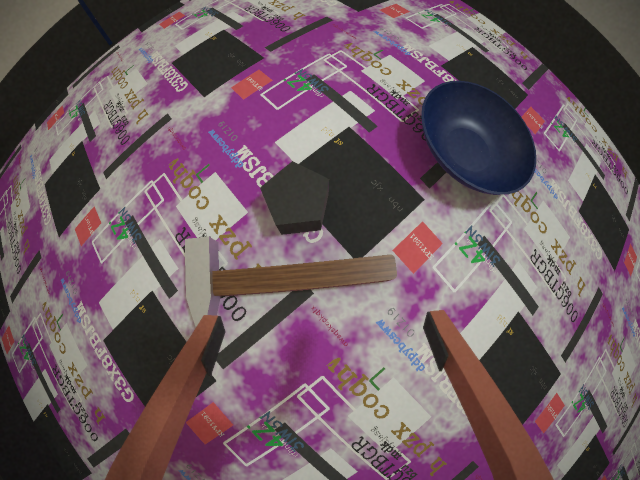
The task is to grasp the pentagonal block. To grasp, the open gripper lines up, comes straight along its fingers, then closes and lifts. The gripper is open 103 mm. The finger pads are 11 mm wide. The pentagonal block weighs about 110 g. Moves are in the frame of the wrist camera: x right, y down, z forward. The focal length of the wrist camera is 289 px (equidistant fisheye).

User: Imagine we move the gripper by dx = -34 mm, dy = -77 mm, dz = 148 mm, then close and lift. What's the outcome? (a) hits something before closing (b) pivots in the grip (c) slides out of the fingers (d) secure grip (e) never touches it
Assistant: d

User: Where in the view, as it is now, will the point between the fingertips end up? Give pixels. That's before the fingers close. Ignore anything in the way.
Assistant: (287, 205)

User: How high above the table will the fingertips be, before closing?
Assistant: 30 mm

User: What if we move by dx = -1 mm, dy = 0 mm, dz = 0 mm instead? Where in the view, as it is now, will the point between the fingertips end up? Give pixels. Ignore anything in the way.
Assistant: (322, 325)

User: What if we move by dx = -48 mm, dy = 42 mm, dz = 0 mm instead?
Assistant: (236, 393)

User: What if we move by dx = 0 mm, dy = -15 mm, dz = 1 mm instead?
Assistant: (324, 294)

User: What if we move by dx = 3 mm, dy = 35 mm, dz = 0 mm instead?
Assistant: (330, 387)
